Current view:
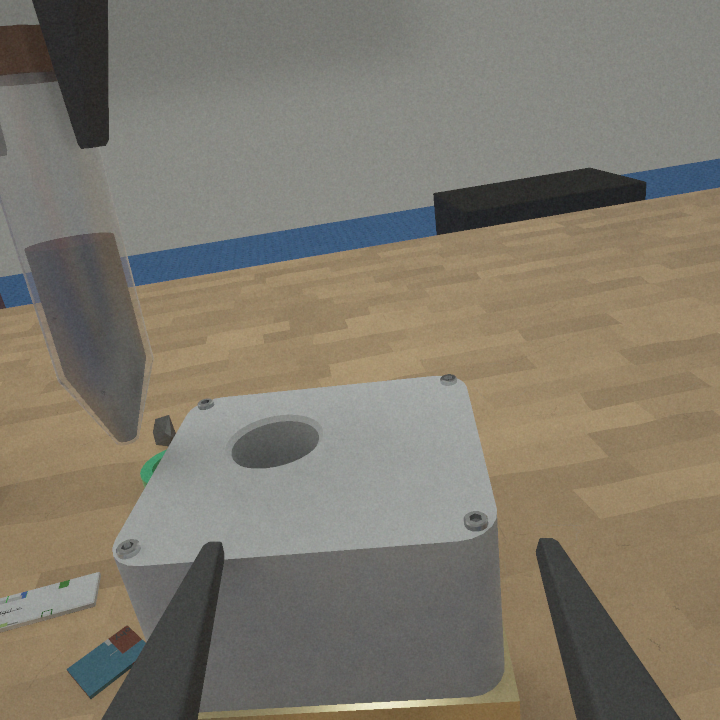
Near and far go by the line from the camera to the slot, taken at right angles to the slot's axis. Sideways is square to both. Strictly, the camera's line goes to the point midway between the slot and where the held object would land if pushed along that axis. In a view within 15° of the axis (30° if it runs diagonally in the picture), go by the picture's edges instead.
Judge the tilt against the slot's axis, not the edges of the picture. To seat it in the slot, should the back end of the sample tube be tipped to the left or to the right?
left

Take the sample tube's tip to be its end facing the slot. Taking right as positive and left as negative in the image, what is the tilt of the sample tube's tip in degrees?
-2°

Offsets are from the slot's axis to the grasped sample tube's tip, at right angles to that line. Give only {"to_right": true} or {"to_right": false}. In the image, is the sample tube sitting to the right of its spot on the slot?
{"to_right": false}

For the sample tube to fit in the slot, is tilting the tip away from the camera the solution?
Yes
